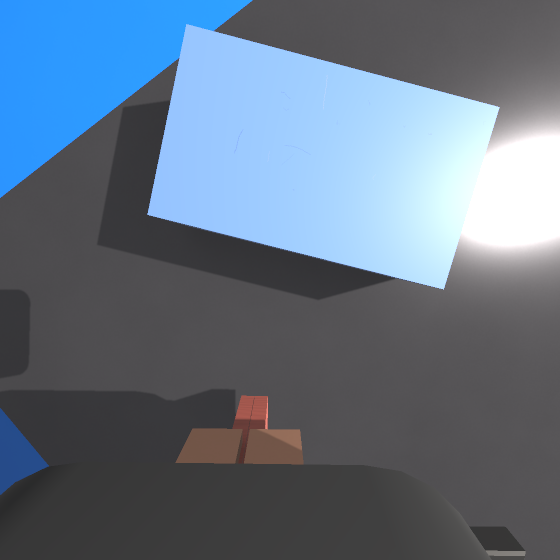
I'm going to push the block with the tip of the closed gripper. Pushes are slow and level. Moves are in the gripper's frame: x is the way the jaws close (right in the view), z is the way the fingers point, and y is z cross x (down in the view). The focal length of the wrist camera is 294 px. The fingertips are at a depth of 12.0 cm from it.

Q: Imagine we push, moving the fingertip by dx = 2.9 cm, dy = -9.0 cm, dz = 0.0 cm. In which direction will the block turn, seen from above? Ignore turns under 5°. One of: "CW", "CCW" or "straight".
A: CCW

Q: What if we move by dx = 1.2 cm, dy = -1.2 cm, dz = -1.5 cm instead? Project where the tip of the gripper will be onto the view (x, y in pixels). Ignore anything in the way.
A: [284, 409]
